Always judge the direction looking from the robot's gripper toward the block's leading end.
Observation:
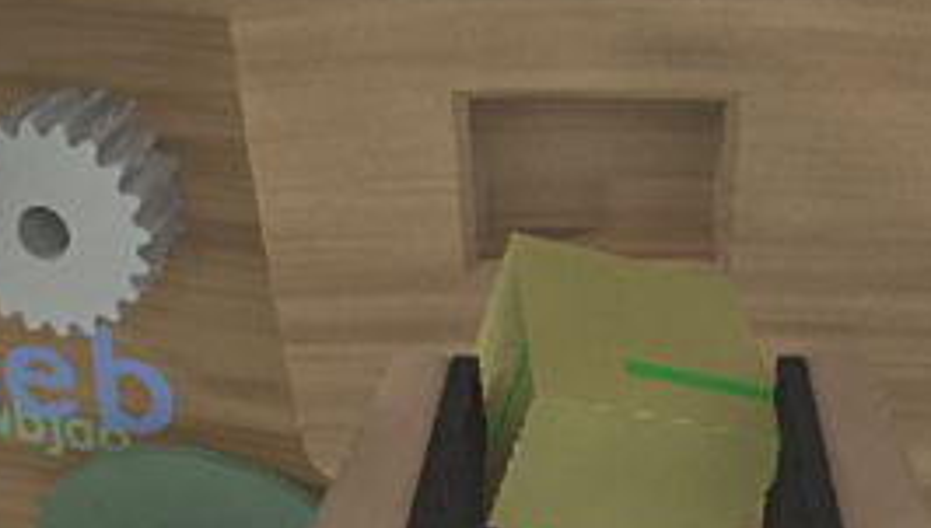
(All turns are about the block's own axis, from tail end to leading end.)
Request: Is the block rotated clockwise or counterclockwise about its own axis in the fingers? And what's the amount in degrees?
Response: Clockwise, 21°
